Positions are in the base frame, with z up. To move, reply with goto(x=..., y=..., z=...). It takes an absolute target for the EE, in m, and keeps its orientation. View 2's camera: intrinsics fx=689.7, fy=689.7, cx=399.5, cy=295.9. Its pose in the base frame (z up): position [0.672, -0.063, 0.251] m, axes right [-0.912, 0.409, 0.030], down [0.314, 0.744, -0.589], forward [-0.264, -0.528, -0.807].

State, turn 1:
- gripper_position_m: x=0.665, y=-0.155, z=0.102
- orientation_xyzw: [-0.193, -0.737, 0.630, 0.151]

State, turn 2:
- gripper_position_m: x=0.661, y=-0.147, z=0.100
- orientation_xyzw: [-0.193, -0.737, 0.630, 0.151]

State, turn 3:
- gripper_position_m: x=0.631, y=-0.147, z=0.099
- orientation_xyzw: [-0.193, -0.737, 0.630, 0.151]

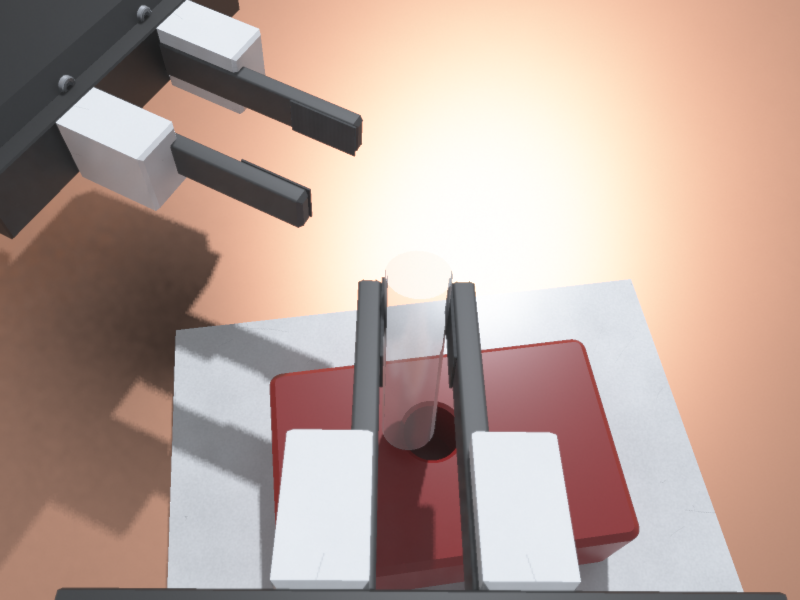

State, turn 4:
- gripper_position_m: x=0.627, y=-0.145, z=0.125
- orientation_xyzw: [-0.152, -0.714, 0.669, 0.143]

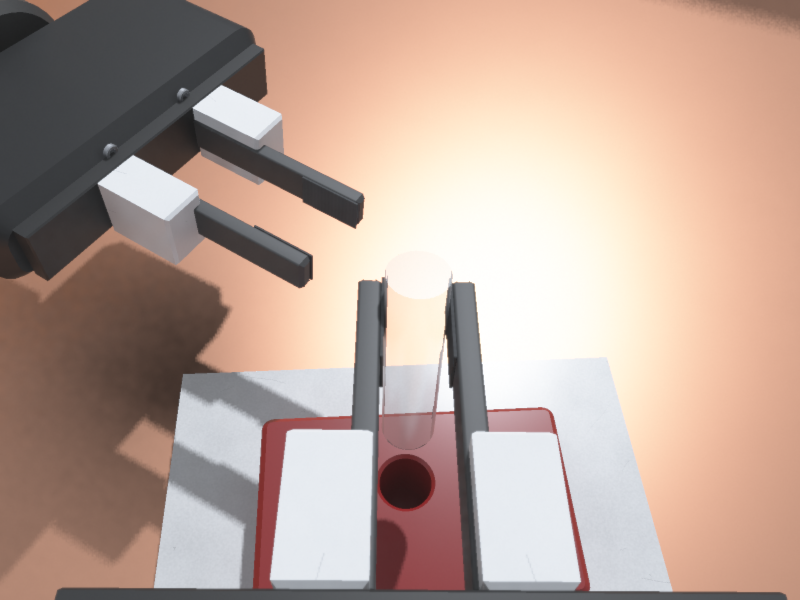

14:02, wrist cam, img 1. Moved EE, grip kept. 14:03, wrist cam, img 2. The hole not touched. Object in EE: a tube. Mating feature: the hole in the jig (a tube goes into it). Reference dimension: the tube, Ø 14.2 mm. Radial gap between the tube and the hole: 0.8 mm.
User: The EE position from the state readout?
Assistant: x=0.627, y=-0.145, z=0.125
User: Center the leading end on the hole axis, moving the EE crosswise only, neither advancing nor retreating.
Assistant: goto(x=0.628, y=-0.142, z=0.125)
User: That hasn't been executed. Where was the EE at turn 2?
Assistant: x=0.661, y=-0.147, z=0.100
